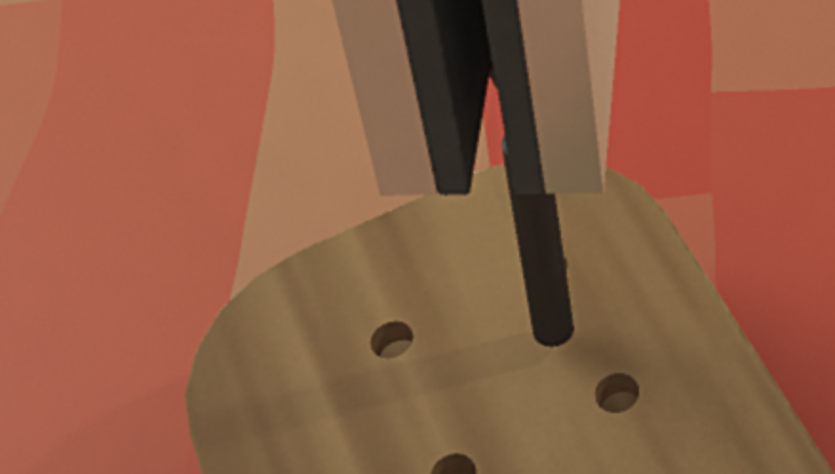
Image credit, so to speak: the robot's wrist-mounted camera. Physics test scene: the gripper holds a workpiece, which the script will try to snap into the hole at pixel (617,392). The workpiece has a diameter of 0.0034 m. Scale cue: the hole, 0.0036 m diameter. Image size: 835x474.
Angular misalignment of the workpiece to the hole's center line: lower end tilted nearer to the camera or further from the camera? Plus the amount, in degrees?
4 deg nearer
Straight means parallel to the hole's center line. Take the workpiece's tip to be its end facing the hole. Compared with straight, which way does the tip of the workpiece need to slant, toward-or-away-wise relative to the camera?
Away from the camera
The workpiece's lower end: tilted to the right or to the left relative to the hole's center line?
left
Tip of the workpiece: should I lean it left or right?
Right.
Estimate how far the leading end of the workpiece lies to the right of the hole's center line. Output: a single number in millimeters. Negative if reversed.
-4
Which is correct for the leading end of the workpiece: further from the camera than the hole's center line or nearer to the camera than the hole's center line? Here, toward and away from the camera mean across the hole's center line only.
further
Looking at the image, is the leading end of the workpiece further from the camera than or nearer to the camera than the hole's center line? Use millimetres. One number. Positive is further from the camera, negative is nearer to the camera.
+6
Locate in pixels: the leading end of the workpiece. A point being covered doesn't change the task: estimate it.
(553, 332)
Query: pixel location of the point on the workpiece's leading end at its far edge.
(549, 317)
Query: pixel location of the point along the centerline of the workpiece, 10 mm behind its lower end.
(541, 252)
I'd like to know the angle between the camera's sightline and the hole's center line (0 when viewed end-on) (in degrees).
32
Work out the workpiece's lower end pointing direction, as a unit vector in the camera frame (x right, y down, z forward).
[0.03, 0.74, 0.67]
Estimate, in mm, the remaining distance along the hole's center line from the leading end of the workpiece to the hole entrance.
1 mm
